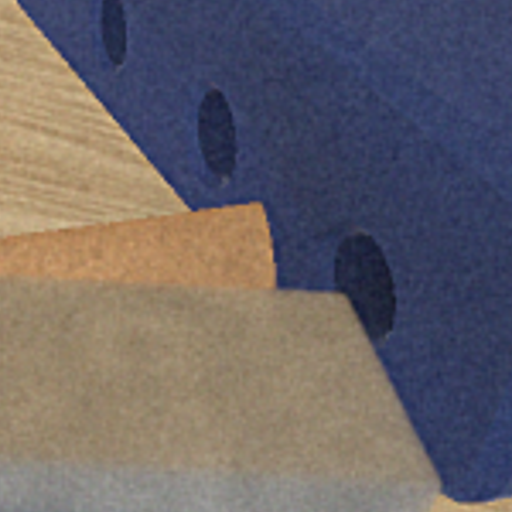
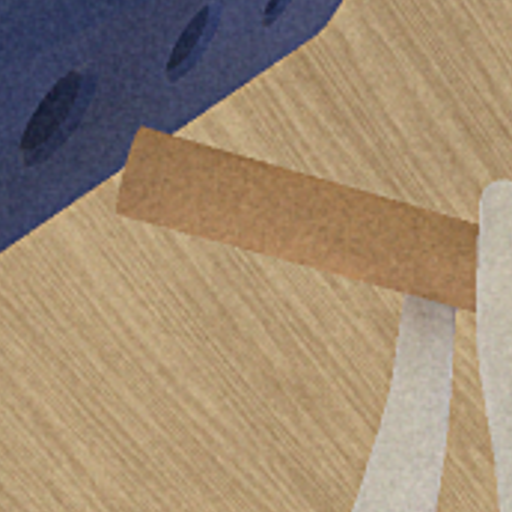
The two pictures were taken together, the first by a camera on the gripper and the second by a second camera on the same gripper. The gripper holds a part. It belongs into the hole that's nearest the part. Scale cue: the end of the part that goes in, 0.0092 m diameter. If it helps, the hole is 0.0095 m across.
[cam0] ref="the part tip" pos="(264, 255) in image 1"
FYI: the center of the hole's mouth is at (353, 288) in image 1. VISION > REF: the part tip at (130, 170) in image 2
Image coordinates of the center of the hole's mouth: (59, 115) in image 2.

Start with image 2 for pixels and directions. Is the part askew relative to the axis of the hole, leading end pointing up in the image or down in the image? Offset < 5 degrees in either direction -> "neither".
down
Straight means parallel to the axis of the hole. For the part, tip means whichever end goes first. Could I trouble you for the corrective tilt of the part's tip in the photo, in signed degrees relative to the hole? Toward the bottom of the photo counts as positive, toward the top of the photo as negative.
-18°
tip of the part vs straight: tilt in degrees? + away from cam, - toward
-8°
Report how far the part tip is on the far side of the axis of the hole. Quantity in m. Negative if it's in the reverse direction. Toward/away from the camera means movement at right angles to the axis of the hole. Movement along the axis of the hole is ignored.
+0.0042
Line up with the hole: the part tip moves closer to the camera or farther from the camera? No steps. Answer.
closer
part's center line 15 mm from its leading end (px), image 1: (89, 277)
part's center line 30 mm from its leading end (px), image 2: (413, 250)
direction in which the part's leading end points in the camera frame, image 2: [-0.95, -0.27, -0.19]
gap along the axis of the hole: 0.0074 m
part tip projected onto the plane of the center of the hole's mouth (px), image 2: (68, 130)
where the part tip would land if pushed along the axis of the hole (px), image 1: (342, 241)
